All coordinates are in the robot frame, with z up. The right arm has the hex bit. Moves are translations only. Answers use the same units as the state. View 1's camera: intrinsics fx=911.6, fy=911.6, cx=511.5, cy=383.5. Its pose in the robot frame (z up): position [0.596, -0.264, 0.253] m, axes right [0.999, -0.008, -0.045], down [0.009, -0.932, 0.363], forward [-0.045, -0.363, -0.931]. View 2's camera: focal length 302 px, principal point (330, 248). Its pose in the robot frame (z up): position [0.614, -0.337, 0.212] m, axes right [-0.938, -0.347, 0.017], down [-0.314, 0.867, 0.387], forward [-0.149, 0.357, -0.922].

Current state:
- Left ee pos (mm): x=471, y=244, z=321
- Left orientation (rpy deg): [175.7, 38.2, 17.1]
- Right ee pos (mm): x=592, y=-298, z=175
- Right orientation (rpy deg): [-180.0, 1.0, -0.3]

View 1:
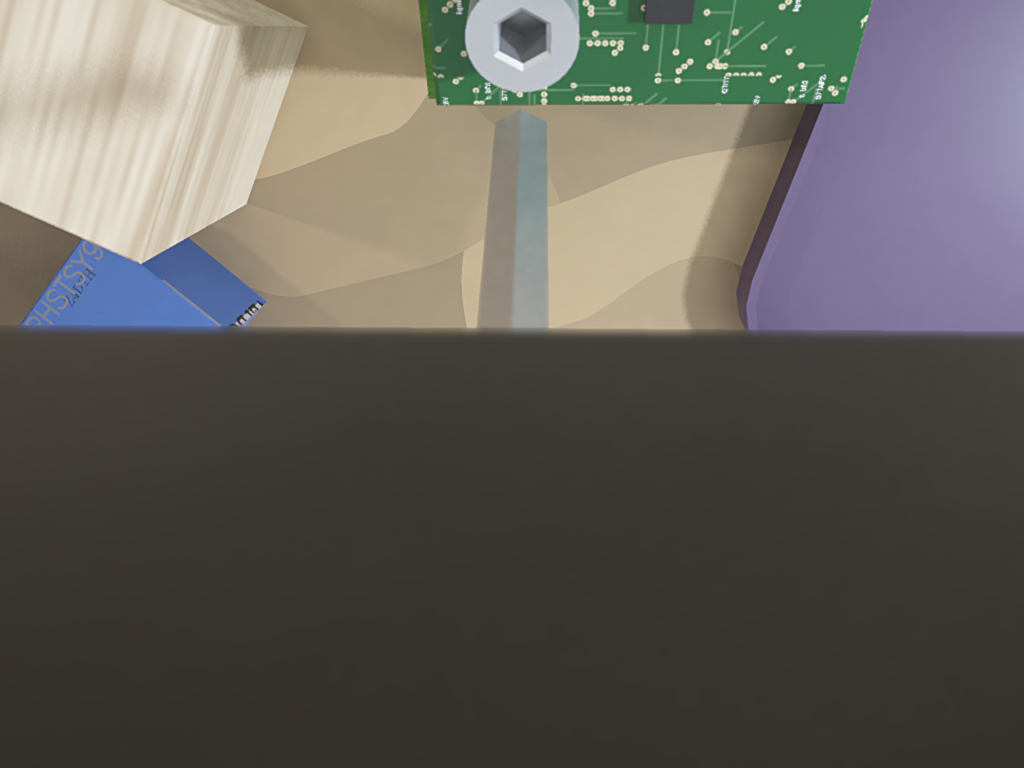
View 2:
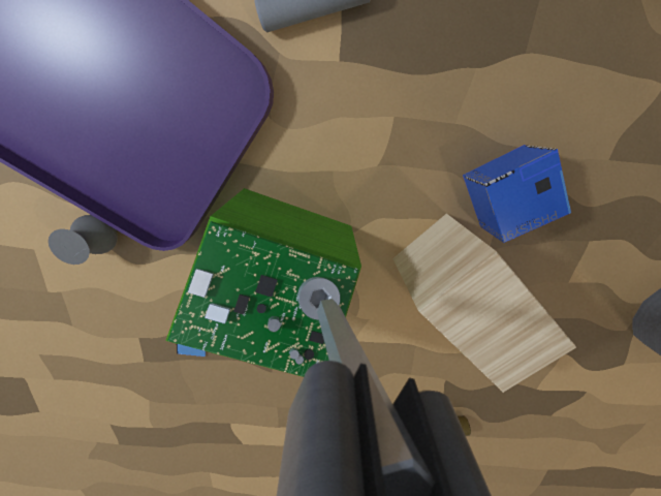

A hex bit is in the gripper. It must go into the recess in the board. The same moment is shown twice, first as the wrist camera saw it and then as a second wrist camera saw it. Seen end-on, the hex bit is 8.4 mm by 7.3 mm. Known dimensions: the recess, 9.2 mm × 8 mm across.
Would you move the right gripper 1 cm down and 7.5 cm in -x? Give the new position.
x=517, y=-298, z=165
